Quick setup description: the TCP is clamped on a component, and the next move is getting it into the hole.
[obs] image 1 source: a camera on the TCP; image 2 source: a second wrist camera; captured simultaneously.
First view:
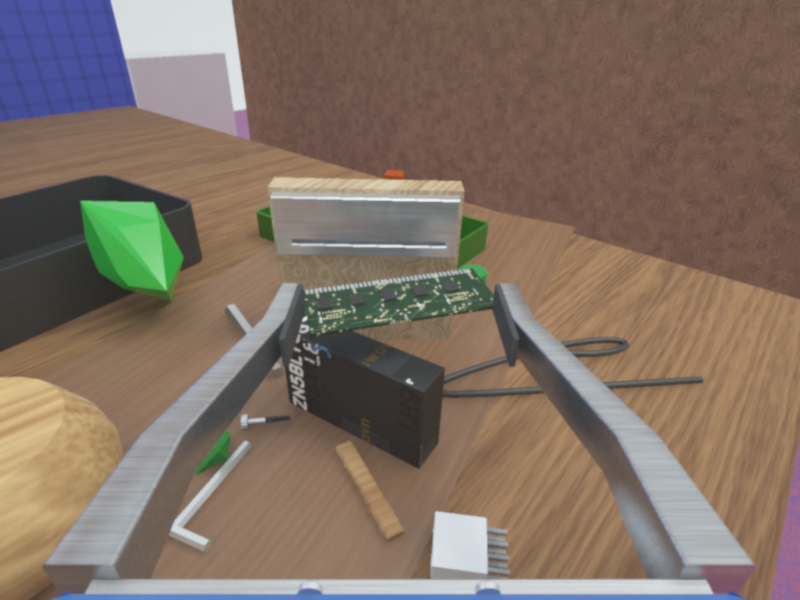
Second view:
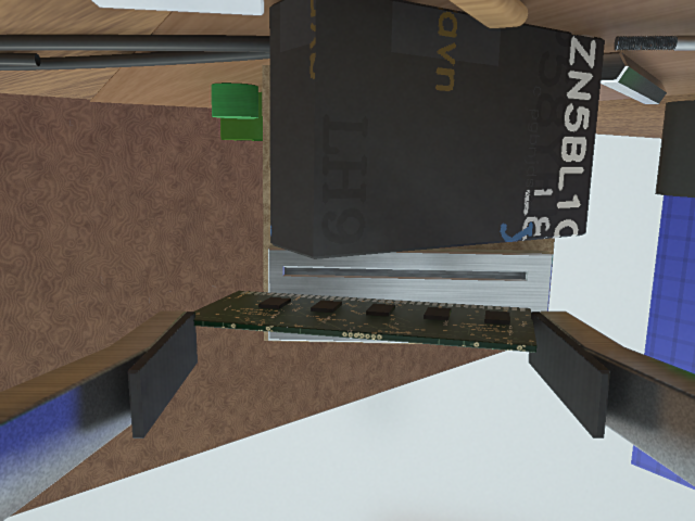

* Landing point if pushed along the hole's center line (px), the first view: (391, 244)
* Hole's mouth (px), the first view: (369, 243)

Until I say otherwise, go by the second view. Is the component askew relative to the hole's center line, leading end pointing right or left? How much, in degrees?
Right, 14.8°

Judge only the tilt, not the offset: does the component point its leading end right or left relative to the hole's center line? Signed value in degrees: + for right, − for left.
+14.8
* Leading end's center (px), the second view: (375, 301)
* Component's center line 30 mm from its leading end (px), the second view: (347, 330)
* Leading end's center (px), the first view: (390, 280)
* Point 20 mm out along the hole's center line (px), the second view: (411, 286)
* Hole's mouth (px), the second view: (405, 273)

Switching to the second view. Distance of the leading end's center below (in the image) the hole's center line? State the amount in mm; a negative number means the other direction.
-0.3

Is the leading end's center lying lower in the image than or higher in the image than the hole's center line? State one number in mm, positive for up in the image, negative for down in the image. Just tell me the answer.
+0.3
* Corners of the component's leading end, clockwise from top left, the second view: (244, 290), (523, 307), (522, 313), (244, 296)

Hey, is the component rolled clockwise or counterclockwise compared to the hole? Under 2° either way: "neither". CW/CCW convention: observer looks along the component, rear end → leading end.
neither

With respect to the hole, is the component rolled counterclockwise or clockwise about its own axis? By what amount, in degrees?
Counterclockwise, 1.2°

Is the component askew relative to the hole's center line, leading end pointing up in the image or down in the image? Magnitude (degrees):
Down, 1.4°
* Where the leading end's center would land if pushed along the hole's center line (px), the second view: (370, 272)
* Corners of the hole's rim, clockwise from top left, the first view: (293, 239), (444, 242), (443, 246), (294, 244)
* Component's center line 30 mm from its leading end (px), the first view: (408, 315)
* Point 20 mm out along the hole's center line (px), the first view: (367, 260)
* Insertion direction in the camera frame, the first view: [0.00, -0.53, 0.85]
